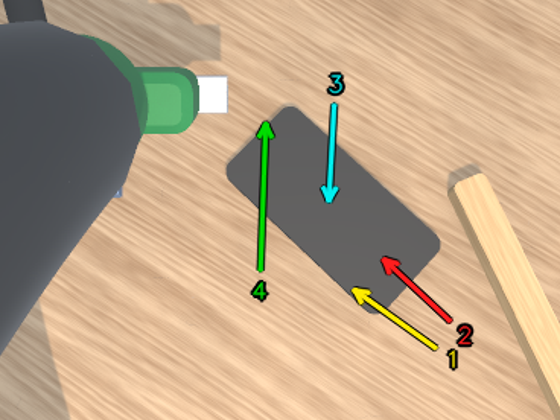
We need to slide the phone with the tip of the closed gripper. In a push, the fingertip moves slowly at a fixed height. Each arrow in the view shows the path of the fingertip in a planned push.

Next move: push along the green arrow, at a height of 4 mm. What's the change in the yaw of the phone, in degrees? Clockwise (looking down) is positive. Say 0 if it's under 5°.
29
